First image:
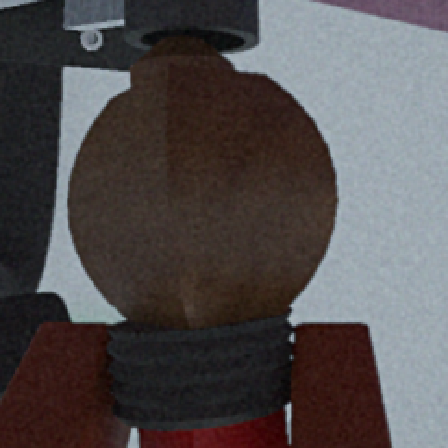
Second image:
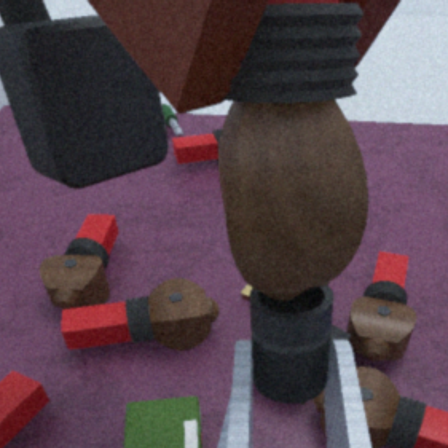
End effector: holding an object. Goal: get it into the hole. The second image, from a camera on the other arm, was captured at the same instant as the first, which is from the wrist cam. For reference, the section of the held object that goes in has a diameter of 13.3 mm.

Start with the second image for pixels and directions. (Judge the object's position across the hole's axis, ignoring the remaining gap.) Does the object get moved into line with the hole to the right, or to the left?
right
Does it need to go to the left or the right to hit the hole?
right
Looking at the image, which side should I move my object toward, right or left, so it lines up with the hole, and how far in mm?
Right, 1.8 mm
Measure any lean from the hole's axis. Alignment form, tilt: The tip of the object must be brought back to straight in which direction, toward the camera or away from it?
The tip must be brought back 5° away from the camera.
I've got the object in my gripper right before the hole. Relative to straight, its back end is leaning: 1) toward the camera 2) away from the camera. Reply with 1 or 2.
2
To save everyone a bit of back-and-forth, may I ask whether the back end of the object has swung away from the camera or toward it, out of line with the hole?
Away
